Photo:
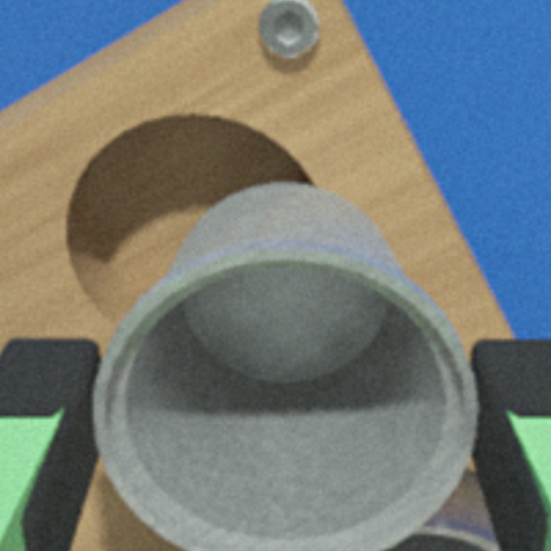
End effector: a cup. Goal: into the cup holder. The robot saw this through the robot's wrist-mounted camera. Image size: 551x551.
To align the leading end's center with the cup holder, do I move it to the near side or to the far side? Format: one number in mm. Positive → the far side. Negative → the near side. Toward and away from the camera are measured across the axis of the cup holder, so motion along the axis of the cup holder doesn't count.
-5

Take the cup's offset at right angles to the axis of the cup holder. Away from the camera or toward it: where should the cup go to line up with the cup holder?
Toward it

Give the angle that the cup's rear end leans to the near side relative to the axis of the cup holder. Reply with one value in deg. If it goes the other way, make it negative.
1

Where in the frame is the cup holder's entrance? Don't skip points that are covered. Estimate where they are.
[198, 243]

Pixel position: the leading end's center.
[285, 289]

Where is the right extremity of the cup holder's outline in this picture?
[327, 257]

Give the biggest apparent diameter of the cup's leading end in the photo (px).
222

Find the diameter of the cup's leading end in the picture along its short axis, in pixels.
201

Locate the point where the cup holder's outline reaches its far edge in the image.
[188, 356]

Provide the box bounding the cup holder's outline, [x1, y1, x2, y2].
[66, 114, 328, 356]

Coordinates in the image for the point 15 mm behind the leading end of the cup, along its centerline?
[285, 350]

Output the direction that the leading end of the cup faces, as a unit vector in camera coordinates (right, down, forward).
[-0.01, -0.44, 0.90]

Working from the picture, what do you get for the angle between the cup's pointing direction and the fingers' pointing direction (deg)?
1

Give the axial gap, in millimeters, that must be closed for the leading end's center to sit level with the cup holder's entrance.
0 mm

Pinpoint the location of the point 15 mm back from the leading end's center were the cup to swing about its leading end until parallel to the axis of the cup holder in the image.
[285, 352]

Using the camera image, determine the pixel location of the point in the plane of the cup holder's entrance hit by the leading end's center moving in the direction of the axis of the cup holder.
[285, 288]
